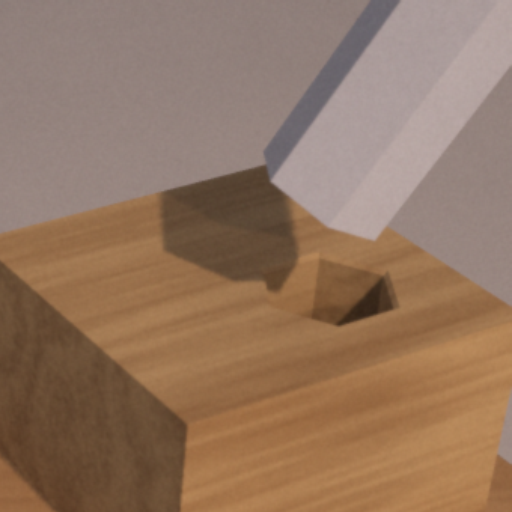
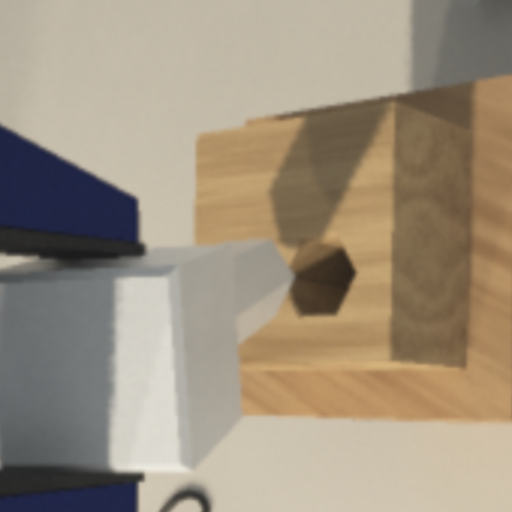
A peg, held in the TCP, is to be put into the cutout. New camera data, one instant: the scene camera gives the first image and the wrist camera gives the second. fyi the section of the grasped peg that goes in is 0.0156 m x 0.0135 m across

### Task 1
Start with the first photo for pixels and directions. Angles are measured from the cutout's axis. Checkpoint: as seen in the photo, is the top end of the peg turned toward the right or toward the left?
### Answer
right
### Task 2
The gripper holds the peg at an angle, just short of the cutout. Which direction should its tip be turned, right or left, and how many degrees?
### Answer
Right, 29 degrees
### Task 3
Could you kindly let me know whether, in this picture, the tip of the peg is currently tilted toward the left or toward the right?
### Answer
The tip is tilted toward the left.
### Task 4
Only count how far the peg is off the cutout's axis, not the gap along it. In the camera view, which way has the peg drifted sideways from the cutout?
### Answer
To the left
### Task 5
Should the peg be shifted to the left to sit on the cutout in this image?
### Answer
No
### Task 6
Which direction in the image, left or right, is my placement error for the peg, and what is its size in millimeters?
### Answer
Left, 2.4 mm
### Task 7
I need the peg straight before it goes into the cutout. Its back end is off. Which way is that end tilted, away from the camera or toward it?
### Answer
Away from the camera.
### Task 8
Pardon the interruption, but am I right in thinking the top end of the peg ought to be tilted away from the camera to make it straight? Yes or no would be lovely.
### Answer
No
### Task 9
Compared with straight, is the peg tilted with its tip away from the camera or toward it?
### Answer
It's tilted with its tip toward the camera.
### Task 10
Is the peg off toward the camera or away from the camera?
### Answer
toward the camera
